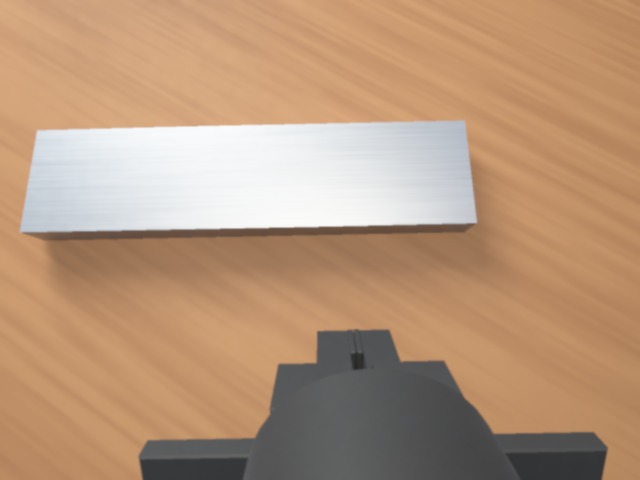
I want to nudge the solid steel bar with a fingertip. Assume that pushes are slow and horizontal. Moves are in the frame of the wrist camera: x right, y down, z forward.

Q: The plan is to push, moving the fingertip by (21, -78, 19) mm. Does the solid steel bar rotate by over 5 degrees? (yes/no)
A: yes
